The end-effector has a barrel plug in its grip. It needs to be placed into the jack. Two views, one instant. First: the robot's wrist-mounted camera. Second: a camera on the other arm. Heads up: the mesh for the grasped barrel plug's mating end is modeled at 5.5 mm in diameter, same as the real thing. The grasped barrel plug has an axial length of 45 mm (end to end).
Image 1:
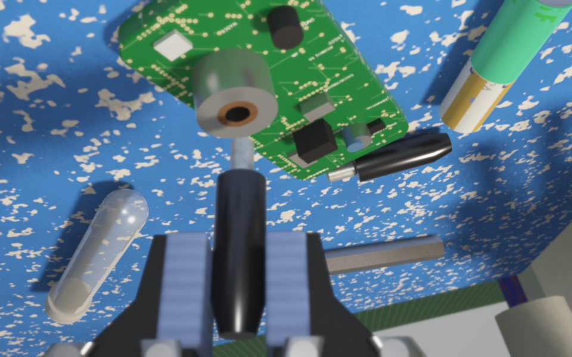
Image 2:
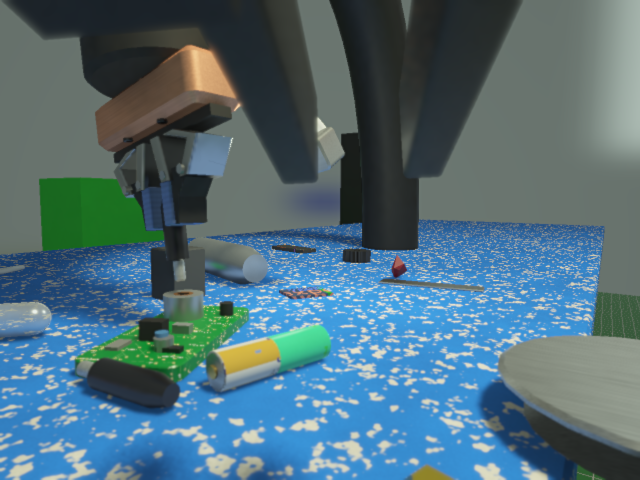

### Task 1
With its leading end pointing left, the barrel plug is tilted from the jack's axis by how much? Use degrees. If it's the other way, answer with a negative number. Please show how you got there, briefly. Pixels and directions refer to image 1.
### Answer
Leading end at [242, 140]
30 mm back along its center line: [239, 261]
If it were straight, that would be at [265, 259]
The difference has a component of 26.0 px left
At about 4.88 px/mm, that's 26.0 / 4.88 = 5.3 mm
Its back end leans asin(5.3 / 30) = 10° that way, so its leading end points right
Final answer: -10

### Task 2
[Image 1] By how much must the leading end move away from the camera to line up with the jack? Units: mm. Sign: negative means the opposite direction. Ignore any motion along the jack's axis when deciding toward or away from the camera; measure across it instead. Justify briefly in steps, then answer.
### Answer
Image 1: leading end at [242, 140], jack at [237, 114]
Image 2: leading end at [180, 280], jack at [183, 293]
Let g be the gap along the axis, d the offset away from image 1's camera, and s the offset to the right in image 1
s ≈ -0.1 mm
In image 1 it looks 6.3 mm out along the axis: 0.8 g + 0.6 d = 6.3
In image 2 it looks 6.4 mm out along the axis: 0.98 g - 0.12 d - 0.17 s = 6.4
Solving: g = 6.7 mm, d = 1.6 mm
Final answer: -1.6
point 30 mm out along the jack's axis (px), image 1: [259, 226]
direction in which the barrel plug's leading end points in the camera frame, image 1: [-0.02, -0.87, 0.50]
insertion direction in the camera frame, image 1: [-0.20, -0.85, 0.48]
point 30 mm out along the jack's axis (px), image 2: [182, 235]
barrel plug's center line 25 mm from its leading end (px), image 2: [175, 231]
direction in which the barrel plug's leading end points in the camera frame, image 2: [0.12, 0.99, -0.02]
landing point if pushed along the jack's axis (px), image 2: [180, 294]
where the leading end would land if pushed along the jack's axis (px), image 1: [238, 118]
